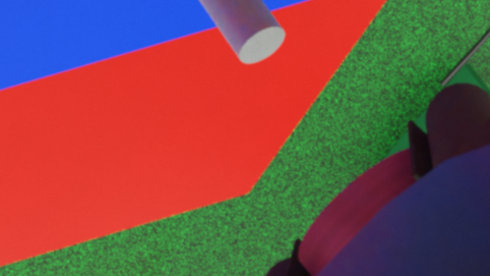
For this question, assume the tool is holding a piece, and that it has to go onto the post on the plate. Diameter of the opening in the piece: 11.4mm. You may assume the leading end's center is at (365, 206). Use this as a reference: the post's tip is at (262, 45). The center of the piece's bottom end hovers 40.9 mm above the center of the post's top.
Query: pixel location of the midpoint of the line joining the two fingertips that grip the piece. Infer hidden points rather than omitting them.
(376, 203)
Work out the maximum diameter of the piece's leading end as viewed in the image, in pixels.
171 px
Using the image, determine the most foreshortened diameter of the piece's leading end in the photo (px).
51 px
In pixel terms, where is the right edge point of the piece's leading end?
(430, 151)
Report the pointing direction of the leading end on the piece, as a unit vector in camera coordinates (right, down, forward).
[-0.64, -0.72, 0.29]
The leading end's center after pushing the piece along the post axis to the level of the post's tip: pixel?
(250, 41)
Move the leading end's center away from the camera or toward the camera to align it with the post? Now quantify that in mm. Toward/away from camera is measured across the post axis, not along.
Away, 4.0 mm
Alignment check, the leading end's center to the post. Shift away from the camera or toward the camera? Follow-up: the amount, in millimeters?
Away, 4.0 mm
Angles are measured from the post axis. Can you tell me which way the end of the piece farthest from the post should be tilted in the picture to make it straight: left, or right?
Left
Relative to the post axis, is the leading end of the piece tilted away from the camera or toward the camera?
Away
